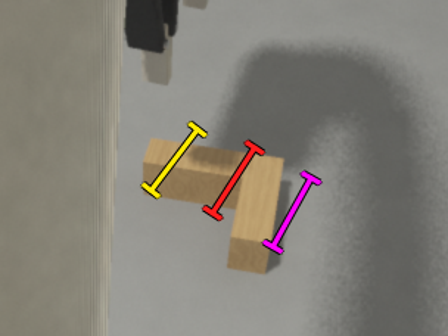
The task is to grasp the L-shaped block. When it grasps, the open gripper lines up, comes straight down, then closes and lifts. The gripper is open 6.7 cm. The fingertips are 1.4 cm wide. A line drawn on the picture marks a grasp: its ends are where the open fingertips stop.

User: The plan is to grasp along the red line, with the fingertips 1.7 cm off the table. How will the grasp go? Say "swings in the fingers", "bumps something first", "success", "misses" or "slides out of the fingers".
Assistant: success
